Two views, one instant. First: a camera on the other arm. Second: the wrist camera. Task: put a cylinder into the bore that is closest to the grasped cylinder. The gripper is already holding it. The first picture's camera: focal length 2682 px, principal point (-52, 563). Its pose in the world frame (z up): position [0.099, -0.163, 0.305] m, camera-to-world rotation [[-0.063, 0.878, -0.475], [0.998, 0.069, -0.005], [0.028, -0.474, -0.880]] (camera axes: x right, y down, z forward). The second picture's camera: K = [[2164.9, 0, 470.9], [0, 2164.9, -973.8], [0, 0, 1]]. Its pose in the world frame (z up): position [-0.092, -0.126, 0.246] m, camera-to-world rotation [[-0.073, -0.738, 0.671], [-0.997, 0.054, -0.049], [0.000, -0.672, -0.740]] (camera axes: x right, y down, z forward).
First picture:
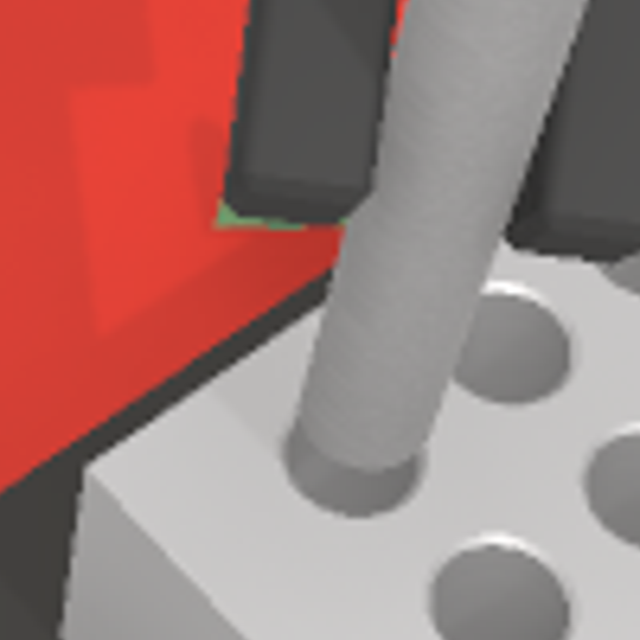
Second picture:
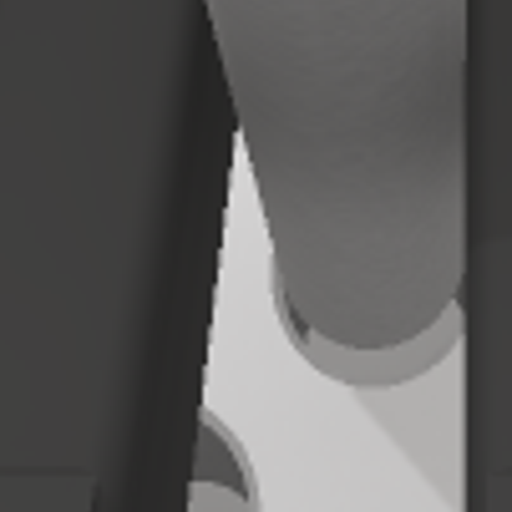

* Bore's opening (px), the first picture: (353, 452)
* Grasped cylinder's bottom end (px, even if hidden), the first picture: (363, 420)
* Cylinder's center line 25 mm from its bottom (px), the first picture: (405, 286)
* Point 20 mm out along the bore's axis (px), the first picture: (385, 350)
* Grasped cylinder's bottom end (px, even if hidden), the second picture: (373, 246)
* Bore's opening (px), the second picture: (375, 266)
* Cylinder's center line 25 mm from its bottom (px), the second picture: (360, 150)
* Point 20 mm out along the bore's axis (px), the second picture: (366, 195)
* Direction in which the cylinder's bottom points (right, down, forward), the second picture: [0.00, 0.67, 0.74]
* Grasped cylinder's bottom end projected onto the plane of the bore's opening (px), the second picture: (375, 267)
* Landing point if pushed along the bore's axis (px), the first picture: (353, 451)
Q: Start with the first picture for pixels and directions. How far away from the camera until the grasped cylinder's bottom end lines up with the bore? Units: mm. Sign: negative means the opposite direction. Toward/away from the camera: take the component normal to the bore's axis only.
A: -0.1
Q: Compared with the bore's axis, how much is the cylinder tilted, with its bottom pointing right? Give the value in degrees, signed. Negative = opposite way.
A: 0
